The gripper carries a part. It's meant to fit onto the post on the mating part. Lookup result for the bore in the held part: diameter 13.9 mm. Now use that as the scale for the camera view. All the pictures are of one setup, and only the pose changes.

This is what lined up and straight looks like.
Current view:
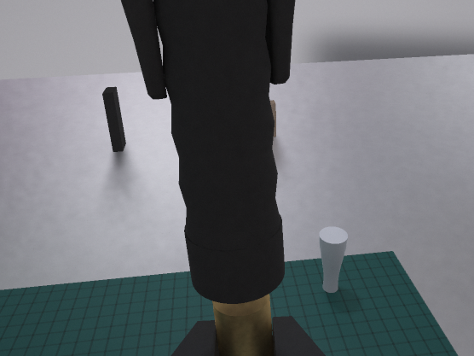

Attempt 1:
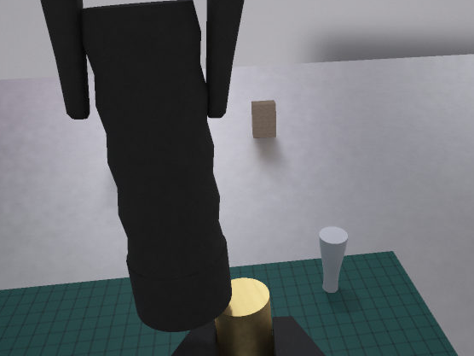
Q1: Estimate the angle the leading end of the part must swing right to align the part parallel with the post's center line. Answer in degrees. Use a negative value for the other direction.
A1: 0
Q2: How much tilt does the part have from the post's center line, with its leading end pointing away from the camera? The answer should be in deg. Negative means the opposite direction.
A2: 0
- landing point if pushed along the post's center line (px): (186, 308)
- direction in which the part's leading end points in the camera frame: [0.07, 0.93, 0.36]

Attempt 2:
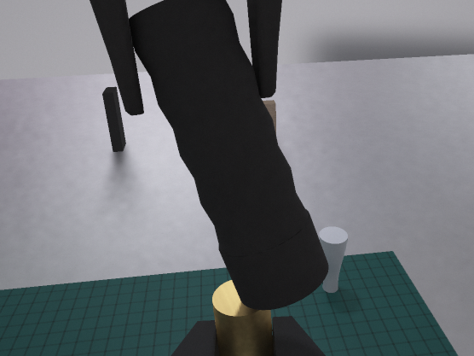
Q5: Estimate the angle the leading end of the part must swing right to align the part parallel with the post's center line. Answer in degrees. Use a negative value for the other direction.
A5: -16
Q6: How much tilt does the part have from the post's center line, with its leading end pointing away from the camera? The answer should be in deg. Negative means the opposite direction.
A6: -8
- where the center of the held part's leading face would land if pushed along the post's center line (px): (284, 298)
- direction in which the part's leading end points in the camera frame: [0.35, 0.91, 0.22]

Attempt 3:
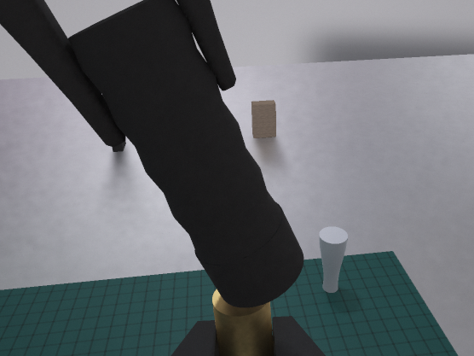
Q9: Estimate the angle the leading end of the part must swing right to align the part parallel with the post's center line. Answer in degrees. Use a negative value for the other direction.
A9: -20
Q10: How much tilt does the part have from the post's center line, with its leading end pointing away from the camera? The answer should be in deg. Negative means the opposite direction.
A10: 4
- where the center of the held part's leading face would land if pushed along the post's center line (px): (262, 290)
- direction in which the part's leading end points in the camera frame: [0.39, 0.82, 0.41]

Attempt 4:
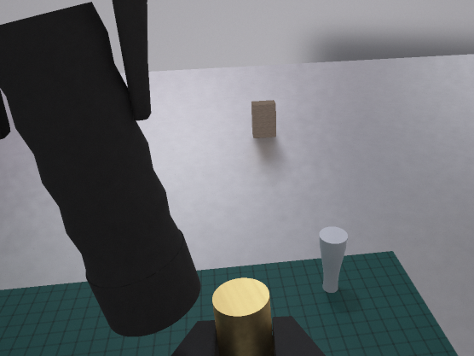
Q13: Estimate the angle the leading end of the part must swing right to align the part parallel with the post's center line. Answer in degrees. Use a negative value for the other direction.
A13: -10
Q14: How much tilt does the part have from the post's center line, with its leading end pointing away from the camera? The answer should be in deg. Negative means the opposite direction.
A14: 0
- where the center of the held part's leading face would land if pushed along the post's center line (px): (157, 311)
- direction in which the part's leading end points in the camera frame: [0.23, 0.89, 0.38]

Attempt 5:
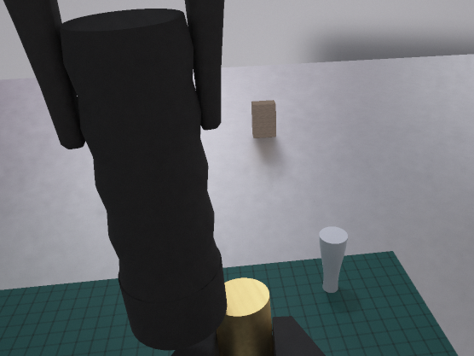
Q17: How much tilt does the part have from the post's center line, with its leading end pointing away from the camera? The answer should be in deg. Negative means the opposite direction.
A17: 6
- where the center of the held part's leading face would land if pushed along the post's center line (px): (180, 315)
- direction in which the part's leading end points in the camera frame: [0.06, 0.89, 0.45]
